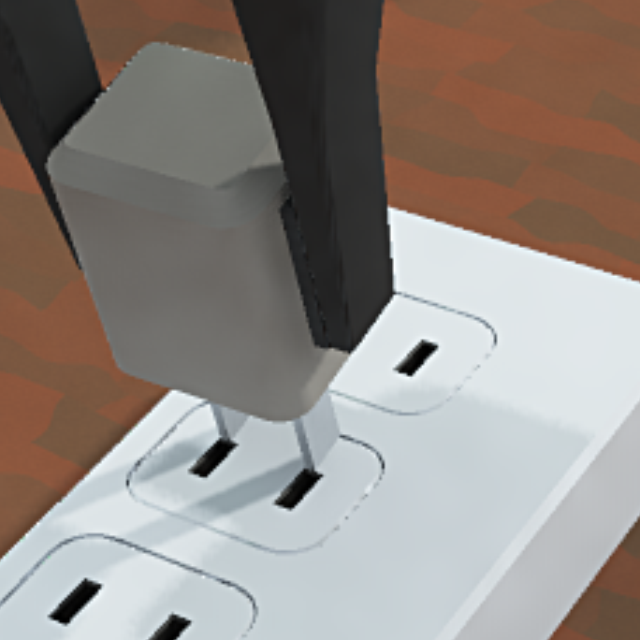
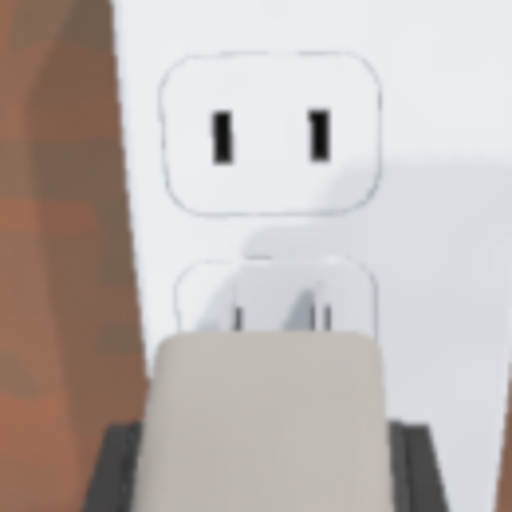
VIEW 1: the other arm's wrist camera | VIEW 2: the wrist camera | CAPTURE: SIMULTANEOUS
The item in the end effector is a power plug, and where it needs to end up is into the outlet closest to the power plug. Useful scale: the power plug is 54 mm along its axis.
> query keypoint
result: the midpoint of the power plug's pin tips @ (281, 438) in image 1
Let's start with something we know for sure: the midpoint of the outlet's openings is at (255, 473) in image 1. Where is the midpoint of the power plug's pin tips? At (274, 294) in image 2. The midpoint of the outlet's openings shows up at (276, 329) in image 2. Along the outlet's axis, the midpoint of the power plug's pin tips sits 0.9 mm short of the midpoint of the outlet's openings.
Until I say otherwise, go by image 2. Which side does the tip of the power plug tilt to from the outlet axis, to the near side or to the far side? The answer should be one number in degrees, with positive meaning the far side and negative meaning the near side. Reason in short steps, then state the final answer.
Tip at (274, 294)
30 mm back along its center line: (268, 458)
If it were straight, that would be at (273, 422)
The difference has a component of 38.3 px to the far side
At about 6.65 px/mm, that's 38.3 / 6.65 = 5.8 mm
Its rear end leans asin(5.8 / 30) = 11° that way, so its tip points to the near side
=> -11
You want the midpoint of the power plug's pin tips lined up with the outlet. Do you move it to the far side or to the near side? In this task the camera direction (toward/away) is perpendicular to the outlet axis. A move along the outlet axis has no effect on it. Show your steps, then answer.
Image 2: tip at (274, 294), outlet at (276, 329)
Image 1: tip at (281, 438), outlet at (255, 473)
Let g be the gap along the axis, d the offset away from image 2's camera, and s the offset to the right in image 2
s ≈ -0.3 mm
In image 2 it looks -4.9 mm out along the axis: 0.53 g + 0.85 d = -4.9
In image 1 it looks 4.0 mm out along the axis: 0.76 g - 0.51 d - 0.4 s = 4.0
Solving: g = 0.9 mm, d = -6.3 mm
=> far side
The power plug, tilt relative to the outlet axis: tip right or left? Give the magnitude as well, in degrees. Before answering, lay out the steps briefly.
Tip at (274, 294)
30 mm back along its center line: (268, 458)
If it were straight, that would be at (273, 422)
The difference has a component of 5.4 px left
At about 8.45 px/mm, that's 5.4 / 8.45 = 0.6 mm
Its rear end leans asin(0.6 / 30) = 1° that way, so its tip points right
=> 1° right
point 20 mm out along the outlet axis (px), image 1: (243, 346)
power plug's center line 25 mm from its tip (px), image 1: (241, 301)
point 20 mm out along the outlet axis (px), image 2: (276, 411)
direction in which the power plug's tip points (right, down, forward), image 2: [-0.01, -0.67, 0.74]
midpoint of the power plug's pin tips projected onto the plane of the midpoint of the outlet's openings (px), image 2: (274, 291)
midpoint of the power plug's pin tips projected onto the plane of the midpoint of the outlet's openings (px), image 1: (281, 444)
